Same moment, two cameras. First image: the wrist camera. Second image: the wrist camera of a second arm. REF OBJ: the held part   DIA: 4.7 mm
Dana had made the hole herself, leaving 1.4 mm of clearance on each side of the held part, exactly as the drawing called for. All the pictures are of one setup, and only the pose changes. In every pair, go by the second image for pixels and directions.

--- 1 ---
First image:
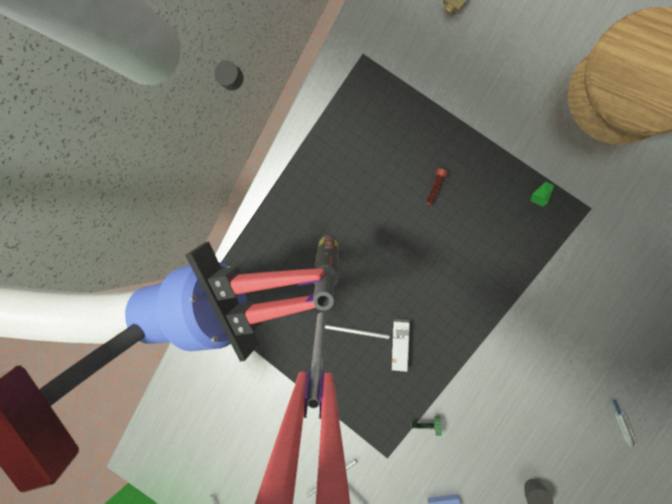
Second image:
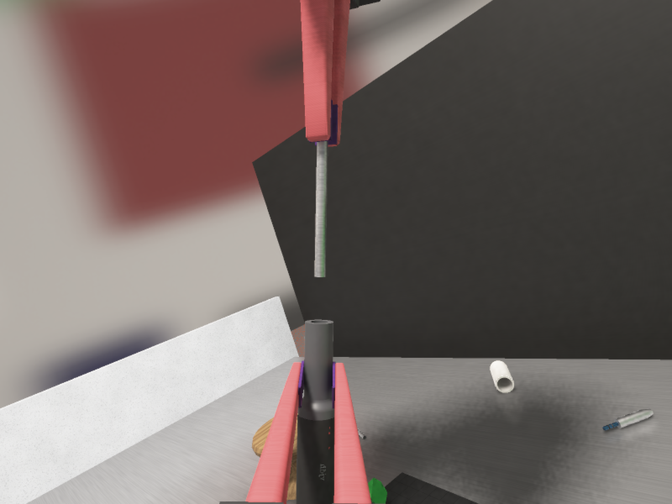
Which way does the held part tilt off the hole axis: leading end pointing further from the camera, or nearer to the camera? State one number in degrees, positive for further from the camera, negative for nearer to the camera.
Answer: 0
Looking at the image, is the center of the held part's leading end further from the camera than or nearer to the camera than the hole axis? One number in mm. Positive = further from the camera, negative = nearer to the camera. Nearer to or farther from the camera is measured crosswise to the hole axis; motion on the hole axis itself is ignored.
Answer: 0.0
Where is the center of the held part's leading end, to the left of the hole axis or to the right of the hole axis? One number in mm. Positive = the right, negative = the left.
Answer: 0.0
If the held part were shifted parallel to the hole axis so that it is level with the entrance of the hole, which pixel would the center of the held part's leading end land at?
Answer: (319, 321)

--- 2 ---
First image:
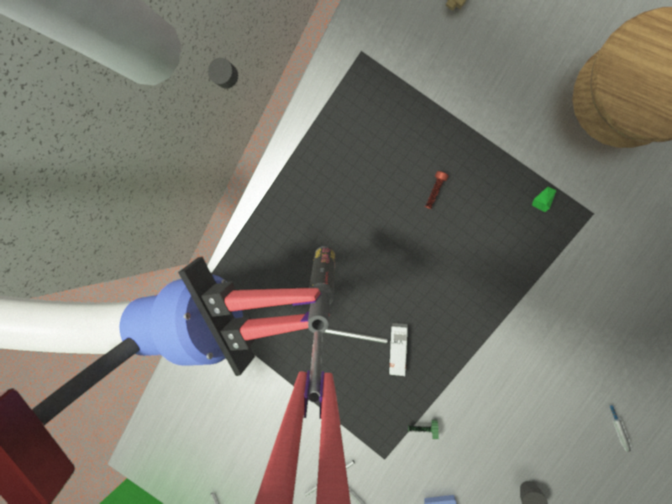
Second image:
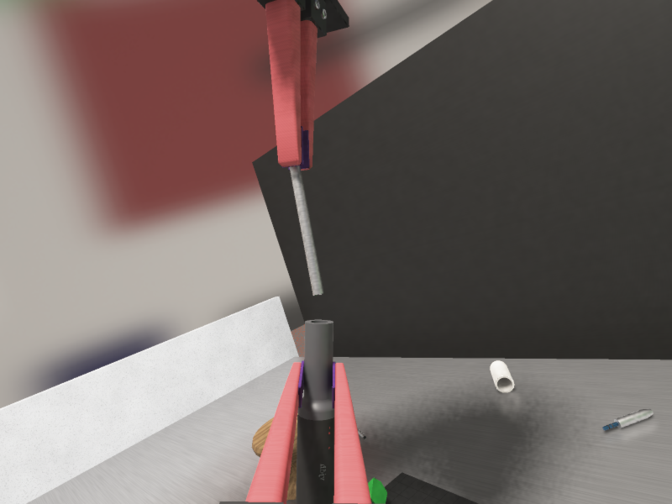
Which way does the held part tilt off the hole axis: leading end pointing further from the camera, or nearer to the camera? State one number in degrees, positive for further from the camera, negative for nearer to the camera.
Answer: -7
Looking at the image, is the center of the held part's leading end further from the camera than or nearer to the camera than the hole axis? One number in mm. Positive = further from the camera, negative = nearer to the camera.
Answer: 1.1
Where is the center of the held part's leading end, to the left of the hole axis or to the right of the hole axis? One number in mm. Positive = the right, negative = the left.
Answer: -0.5
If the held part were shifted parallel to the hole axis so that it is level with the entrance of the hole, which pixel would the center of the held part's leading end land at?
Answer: (318, 321)

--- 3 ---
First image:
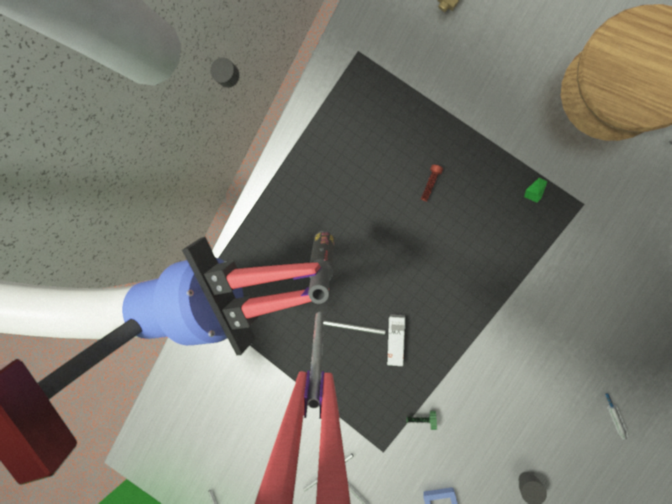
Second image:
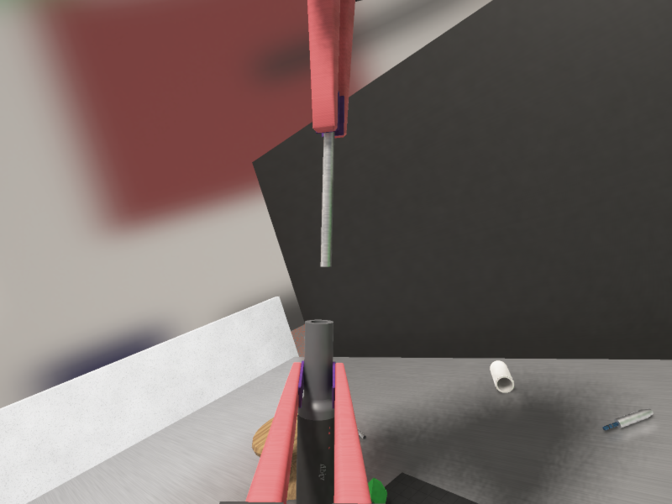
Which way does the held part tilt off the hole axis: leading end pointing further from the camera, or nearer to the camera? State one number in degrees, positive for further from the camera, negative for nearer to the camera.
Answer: 0
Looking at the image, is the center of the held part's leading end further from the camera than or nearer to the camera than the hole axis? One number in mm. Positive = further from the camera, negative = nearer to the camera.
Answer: 1.0
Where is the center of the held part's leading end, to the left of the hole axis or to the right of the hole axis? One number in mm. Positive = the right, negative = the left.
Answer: 2.5
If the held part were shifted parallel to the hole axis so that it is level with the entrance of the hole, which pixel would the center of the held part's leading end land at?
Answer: (325, 321)

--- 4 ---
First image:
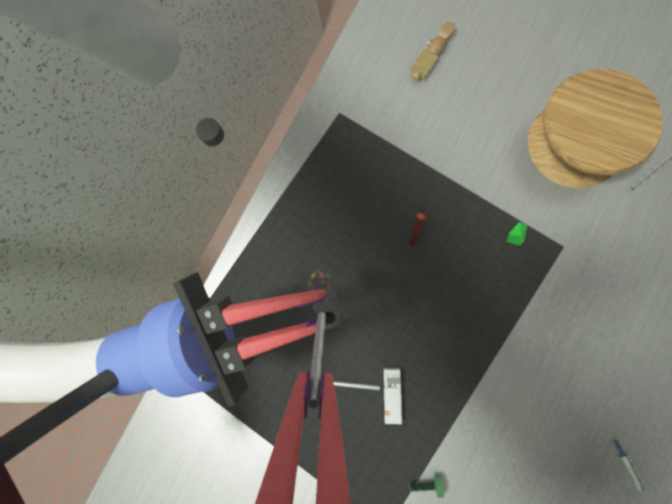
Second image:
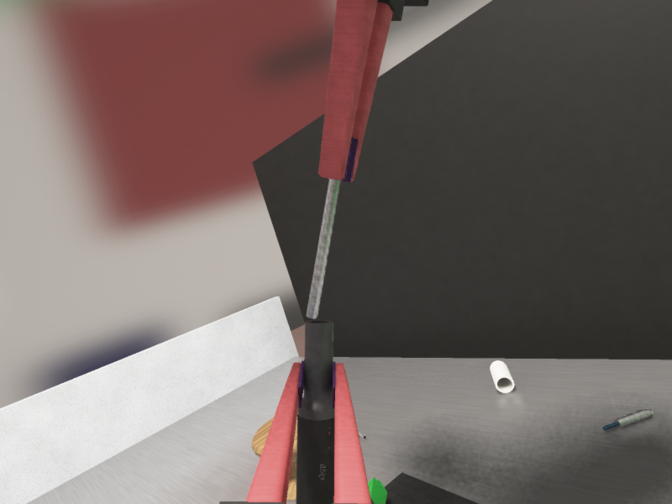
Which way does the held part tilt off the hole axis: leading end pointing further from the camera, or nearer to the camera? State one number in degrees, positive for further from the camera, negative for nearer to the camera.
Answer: 10
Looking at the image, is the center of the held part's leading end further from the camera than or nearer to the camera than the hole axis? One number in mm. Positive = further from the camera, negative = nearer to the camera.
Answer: -3.1
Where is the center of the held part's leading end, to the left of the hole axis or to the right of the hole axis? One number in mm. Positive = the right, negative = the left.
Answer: -3.2
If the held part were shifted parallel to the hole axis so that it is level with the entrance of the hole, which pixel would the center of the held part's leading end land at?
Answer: (311, 322)
